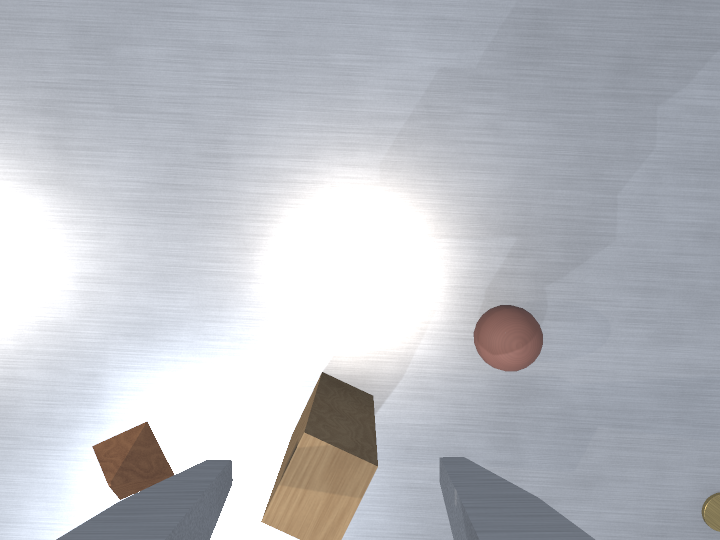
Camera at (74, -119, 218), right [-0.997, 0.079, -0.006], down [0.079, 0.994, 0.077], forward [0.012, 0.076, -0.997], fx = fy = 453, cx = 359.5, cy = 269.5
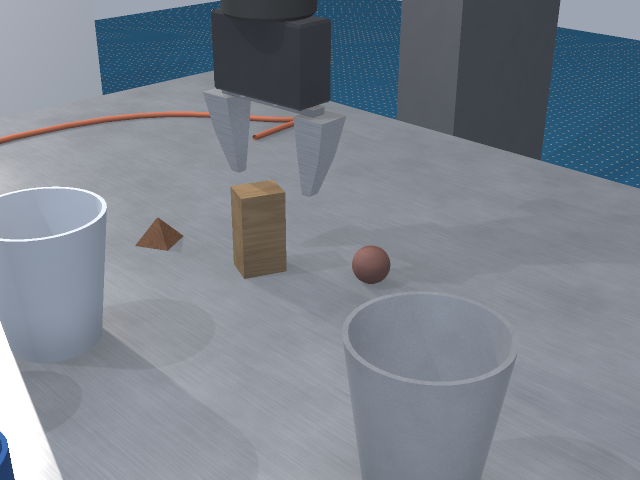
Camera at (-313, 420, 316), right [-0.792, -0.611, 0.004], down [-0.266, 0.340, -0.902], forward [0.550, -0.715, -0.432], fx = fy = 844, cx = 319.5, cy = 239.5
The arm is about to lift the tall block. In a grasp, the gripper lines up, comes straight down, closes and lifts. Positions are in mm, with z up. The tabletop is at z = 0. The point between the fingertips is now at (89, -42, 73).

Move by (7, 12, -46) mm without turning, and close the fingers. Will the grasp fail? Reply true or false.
false
